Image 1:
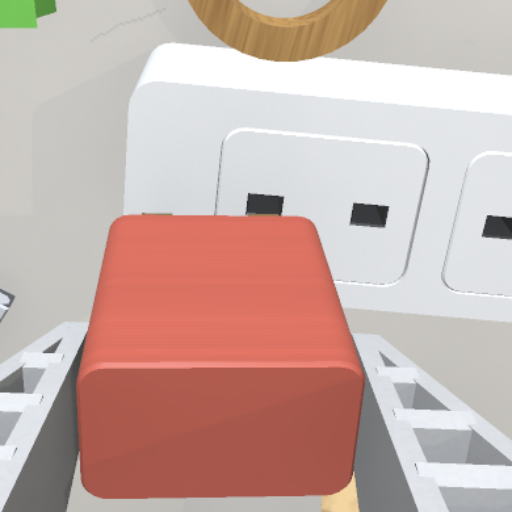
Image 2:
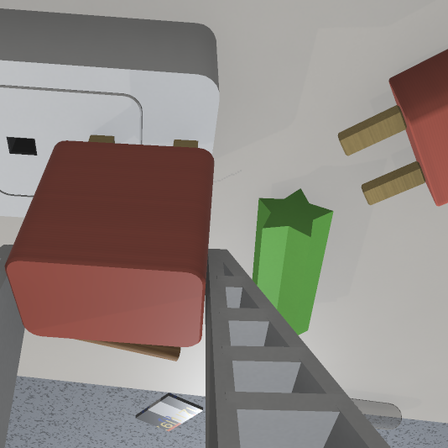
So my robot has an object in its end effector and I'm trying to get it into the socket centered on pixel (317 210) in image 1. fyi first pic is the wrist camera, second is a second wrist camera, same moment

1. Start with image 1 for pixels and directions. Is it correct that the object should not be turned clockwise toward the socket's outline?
No
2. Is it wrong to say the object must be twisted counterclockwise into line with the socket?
Yes
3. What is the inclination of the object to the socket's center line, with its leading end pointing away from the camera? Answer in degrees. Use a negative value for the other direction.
-1
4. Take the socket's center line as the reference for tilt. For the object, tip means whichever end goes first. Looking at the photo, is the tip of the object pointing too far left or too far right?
It's pointing too far left.
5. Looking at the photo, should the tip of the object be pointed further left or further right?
It should be pointed further right.
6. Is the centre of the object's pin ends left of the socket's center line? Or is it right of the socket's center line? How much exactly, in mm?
left, 22.4 mm
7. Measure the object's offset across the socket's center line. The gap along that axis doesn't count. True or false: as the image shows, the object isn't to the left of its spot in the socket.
False
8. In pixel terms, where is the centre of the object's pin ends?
(210, 220)
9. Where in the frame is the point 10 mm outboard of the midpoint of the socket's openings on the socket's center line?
(322, 235)
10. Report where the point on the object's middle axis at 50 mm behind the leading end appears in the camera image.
(218, 395)
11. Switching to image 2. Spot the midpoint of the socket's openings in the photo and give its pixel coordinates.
(63, 148)
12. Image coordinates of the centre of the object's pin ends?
(144, 143)
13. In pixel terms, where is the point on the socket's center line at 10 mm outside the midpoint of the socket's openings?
(56, 171)
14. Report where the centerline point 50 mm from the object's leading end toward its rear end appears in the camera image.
(113, 280)
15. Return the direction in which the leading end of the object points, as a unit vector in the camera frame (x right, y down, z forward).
[0.09, -0.75, 0.66]
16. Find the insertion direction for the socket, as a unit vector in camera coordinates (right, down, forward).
[0.02, -0.75, 0.66]
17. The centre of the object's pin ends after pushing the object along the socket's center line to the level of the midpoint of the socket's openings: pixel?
(144, 141)
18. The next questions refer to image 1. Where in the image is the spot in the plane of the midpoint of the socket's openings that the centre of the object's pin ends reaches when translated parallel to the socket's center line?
(210, 218)
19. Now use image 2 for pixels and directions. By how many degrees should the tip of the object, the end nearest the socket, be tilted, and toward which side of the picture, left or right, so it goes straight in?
4° to the left
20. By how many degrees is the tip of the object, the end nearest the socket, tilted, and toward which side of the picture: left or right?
4° to the right
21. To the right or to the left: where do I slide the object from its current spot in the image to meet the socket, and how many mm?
To the left, 20.7 mm
